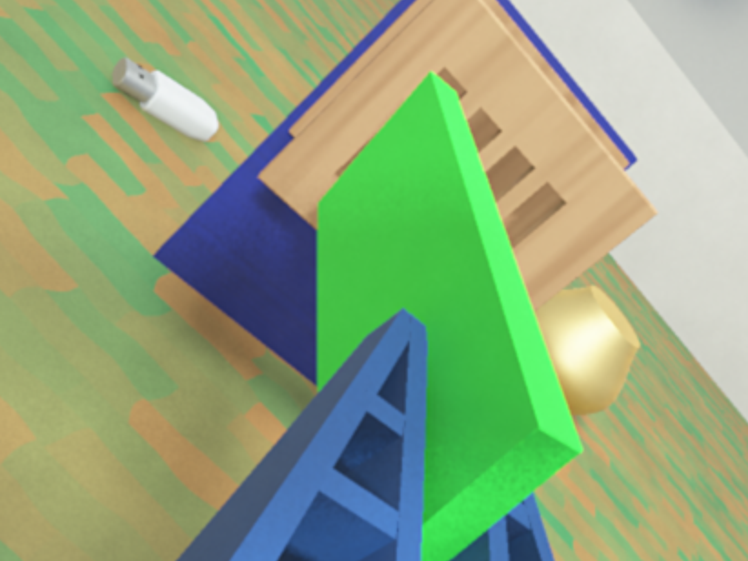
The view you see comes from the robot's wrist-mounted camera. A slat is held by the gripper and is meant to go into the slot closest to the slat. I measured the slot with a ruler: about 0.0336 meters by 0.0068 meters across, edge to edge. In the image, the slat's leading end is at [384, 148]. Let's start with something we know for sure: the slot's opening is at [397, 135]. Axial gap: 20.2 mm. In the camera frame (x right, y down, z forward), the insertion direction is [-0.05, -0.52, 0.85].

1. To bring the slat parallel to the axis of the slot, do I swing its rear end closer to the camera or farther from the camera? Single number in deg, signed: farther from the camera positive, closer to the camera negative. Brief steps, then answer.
Tip at [384, 148]
50 mm back along its center line: [408, 308]
If it were straight, that would be at [352, 264]
The difference has a component of 31.8 px farther from the camera
At about 6.78 px/mm, that's 31.8 / 6.78 = 4.7 mm
Its rear end leans asin(4.7 / 50) = 5° that way, so its tip points closer to the camera
So: -5
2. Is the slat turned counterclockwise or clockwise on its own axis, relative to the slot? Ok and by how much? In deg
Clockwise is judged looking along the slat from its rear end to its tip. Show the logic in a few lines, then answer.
Across its tip, its midline runs from [330, 211] to [443, 81]
Matched to the slot, that would run from [324, 206] to [449, 86]
So it's rolled about 5° counterclockwise
So: 5° counterclockwise
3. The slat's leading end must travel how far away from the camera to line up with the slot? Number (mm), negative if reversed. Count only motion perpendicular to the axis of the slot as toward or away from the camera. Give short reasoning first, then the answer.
Tip at [384, 148], slot at [397, 135]
Gap along the axis ≈ 20.2 mm
Pushed straight in, it lands at [392, 119]
Its miss has a component of 13.9 px closer to the camera
Scale that way ≈ 4.79 px/mm
Offset = 13.9 / 4.79 = 2.9 mm
So: 2.9
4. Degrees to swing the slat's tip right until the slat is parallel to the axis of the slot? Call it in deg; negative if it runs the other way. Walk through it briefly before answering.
Tip at [384, 148]
50 mm back along its center line: [408, 308]
If it were straight, that would be at [352, 264]
The difference has a component of 66.0 px right
At about 7.72 px/mm, that's 66.0 / 7.72 = 8.5 mm
Its rear end leans asin(8.5 / 50) = 10° that way, so its tip points left
So: 10
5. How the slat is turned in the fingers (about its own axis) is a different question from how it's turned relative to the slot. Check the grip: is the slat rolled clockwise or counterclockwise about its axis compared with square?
counterclockwise
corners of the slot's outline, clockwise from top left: [330, 177], [444, 66], [468, 92], [354, 199]
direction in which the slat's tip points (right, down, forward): [-0.19, -0.63, 0.76]
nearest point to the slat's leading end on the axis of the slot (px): [390, 166]
